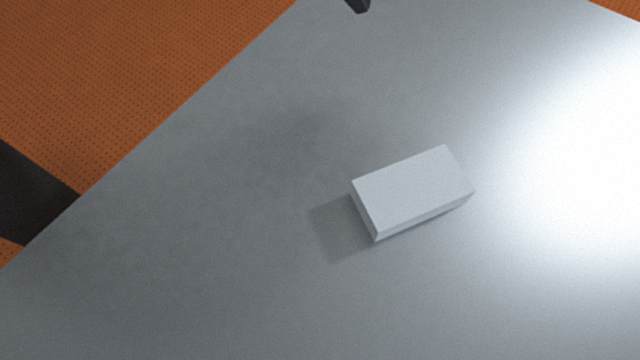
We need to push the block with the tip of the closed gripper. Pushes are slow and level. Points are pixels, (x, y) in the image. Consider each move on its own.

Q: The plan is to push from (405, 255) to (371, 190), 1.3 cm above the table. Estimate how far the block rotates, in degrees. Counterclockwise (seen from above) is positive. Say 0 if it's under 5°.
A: -47

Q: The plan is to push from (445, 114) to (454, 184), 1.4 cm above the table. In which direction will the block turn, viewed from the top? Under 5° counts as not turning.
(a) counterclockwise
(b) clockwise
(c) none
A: b

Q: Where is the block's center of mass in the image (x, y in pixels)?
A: (410, 191)
